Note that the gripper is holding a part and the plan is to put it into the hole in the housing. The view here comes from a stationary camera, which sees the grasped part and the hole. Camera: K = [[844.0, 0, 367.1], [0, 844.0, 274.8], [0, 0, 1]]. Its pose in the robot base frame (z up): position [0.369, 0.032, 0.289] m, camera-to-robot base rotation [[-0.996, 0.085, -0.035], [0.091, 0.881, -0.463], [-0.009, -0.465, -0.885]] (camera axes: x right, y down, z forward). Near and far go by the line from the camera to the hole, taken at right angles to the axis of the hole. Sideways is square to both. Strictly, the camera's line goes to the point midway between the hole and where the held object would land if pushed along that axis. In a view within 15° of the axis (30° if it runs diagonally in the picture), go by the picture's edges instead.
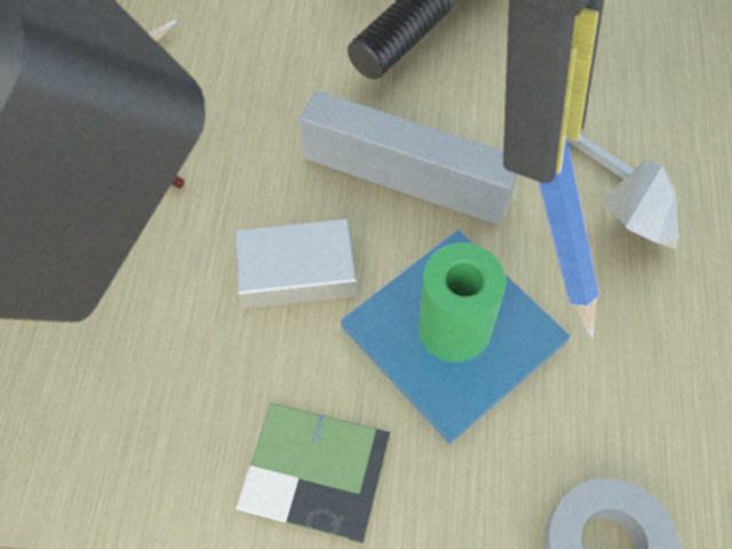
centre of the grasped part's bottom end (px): (592, 335)
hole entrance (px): (464, 278)
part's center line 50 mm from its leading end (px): (568, 231)
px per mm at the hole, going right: 3.1
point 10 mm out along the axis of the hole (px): (467, 263)
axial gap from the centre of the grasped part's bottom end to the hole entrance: 5.9 mm
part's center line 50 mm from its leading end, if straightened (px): (636, 256)
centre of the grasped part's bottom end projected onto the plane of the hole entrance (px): (587, 343)
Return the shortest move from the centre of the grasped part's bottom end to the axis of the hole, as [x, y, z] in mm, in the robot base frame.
[34.8, -26.3, 0.0]
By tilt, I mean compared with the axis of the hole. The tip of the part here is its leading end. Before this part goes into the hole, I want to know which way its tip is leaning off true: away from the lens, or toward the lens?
Toward the lens
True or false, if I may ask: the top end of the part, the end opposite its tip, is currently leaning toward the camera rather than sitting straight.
False
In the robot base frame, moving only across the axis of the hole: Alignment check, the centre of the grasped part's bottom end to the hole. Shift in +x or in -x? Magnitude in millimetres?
+x, 34.8 mm
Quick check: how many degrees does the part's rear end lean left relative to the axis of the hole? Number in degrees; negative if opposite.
+21
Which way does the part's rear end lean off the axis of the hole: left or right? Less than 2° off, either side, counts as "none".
left
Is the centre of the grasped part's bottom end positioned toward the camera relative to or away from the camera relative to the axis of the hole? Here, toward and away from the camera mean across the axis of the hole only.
toward
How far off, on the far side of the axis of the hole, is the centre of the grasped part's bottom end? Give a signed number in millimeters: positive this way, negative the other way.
-7.0
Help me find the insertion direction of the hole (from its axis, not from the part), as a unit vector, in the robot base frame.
[0.00, 0.00, -1.00]
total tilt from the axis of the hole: 21°
